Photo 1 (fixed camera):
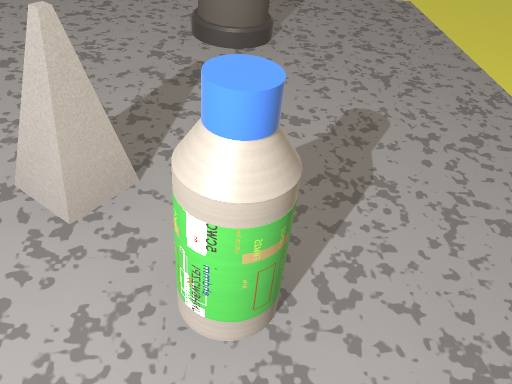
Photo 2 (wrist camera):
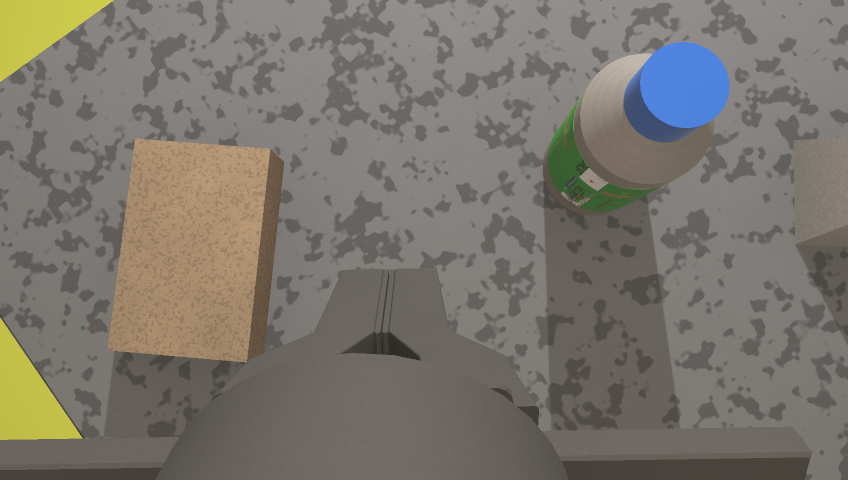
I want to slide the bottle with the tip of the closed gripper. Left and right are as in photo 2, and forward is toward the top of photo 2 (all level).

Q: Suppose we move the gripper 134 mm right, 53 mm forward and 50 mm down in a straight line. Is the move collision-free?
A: Yes.
